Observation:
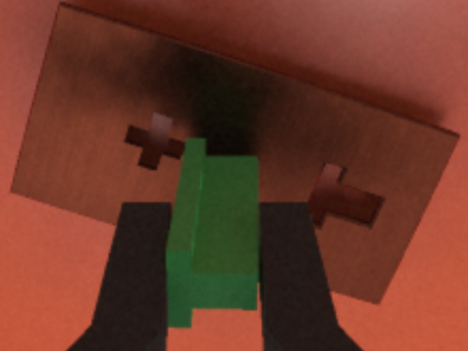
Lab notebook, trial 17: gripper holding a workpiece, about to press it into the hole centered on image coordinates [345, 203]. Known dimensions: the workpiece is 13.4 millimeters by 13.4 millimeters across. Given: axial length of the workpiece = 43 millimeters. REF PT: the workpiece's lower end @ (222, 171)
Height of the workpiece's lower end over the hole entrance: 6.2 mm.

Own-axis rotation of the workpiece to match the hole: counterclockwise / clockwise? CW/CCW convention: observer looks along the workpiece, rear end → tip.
Clockwise

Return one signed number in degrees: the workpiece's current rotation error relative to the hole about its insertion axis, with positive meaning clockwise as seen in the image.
-18.2

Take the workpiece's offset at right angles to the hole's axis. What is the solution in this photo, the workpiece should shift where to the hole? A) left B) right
B

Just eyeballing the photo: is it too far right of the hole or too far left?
It's too far left.

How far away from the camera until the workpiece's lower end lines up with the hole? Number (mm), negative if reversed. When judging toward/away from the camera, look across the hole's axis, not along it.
12

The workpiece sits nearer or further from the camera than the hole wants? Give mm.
Nearer, 12 mm.

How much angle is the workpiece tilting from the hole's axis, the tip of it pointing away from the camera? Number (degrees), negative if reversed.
0.5
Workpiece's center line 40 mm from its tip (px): (213, 280)
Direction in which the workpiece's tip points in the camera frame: [0.04, -0.41, 0.91]
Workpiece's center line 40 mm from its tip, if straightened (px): (213, 282)
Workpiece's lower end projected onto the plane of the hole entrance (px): (223, 158)
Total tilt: 0.5°
